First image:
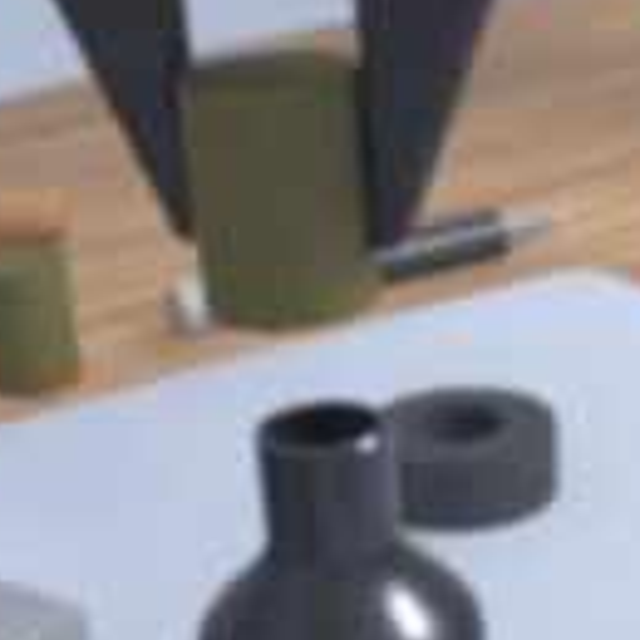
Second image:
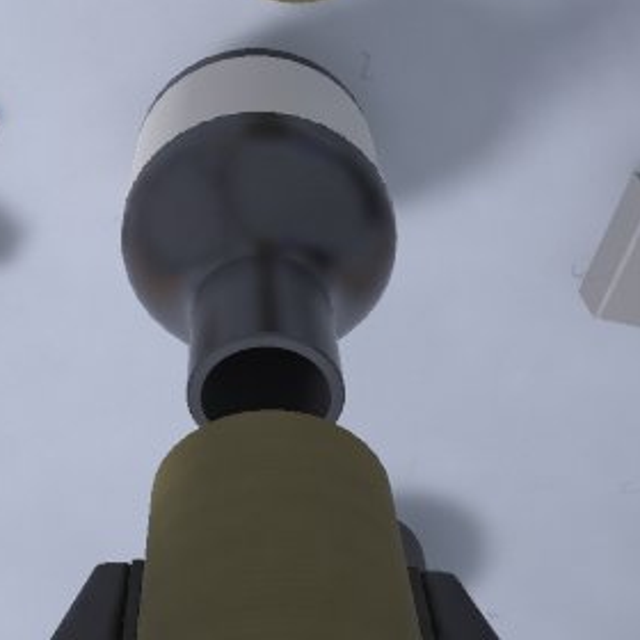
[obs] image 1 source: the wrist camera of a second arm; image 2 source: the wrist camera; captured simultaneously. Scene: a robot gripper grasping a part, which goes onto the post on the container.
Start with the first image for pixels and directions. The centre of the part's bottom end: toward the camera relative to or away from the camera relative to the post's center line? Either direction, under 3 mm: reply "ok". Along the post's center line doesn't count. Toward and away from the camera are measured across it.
Toward
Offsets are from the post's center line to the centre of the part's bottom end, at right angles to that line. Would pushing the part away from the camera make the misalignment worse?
No
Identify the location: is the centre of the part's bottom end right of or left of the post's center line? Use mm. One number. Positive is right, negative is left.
-2.3
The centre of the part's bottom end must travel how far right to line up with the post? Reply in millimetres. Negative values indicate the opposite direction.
2.3
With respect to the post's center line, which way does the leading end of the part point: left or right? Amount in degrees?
0°
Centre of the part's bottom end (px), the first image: (292, 303)
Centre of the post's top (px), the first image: (321, 425)
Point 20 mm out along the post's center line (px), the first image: (308, 288)
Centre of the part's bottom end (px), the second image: (270, 499)
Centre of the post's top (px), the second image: (265, 398)
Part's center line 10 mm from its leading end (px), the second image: (275, 593)
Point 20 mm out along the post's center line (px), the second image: (272, 541)
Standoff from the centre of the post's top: 20.0 mm
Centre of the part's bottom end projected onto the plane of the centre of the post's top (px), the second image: (264, 360)
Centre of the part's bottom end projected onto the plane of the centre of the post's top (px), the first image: (306, 442)
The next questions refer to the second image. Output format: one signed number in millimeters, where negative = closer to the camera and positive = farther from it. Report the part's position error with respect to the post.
-5.8
